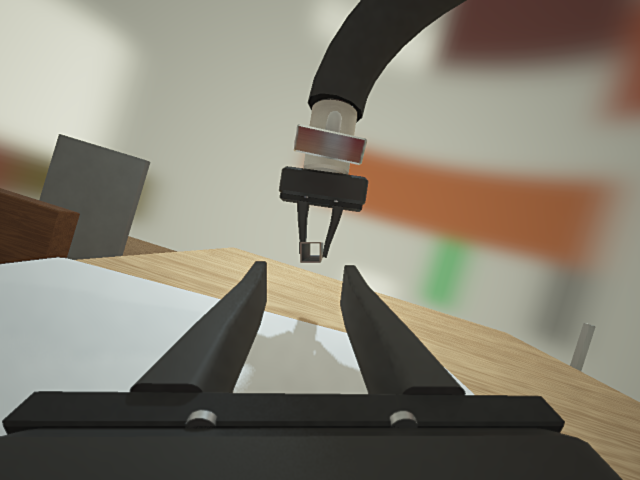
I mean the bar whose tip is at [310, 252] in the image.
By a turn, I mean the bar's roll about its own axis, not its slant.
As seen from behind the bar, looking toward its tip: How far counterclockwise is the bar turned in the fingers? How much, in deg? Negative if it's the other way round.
-8.7

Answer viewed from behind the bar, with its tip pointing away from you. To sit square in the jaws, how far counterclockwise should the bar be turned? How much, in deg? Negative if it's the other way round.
8.7

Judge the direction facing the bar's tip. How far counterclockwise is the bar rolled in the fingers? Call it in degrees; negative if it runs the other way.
8.7
